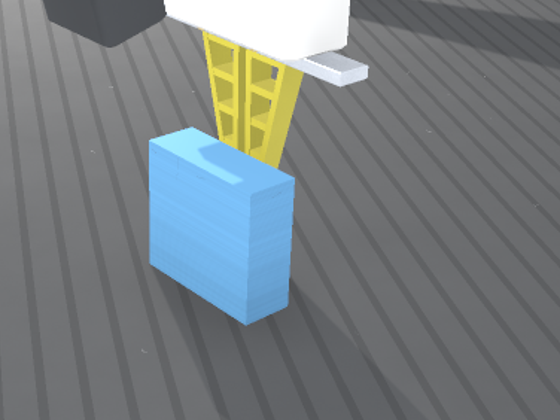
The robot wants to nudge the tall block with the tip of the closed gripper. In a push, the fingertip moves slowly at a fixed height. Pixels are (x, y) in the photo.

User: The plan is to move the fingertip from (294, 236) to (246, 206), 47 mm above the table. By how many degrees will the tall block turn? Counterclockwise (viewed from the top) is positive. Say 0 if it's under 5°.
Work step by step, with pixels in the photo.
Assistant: In the photo, it goes mostly left.
The center of mass is at (218, 223). Projected to the push's height, it's at (219, 189).
The push's line passes through the center of mass.
Pushing left, through the center of mass, slides it with almost no turn.
Answer: 0
